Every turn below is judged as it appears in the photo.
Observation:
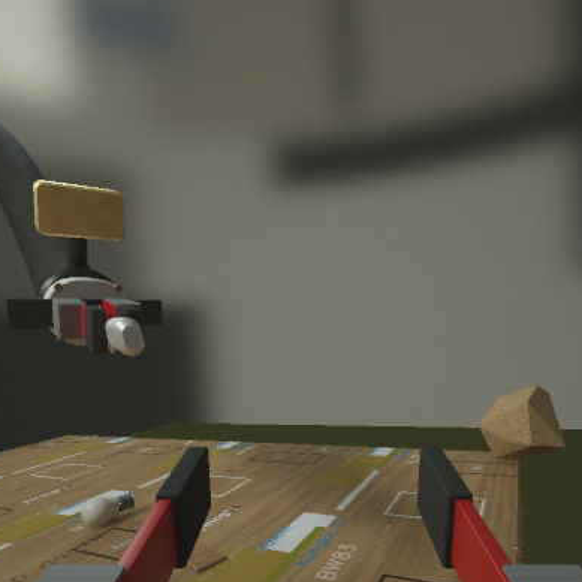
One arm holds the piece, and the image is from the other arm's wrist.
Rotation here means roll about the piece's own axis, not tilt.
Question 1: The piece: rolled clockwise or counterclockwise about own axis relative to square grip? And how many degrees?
counterclockwise, 13 degrees
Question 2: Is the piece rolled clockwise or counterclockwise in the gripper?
counterclockwise
